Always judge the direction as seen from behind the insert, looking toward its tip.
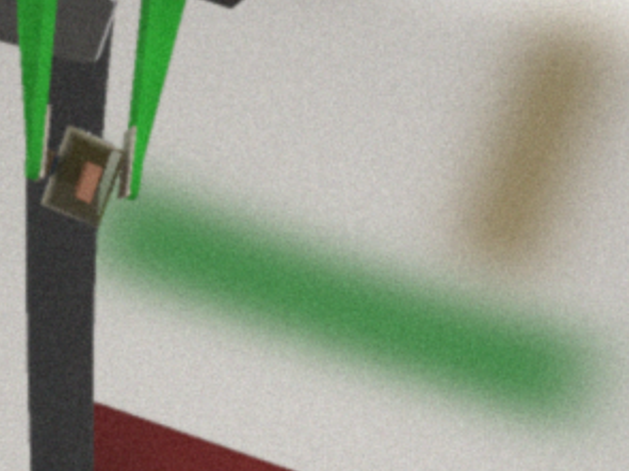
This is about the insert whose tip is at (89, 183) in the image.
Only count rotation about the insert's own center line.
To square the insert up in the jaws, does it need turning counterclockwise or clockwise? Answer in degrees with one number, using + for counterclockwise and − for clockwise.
-11
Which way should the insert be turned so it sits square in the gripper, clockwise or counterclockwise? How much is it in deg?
11° clockwise
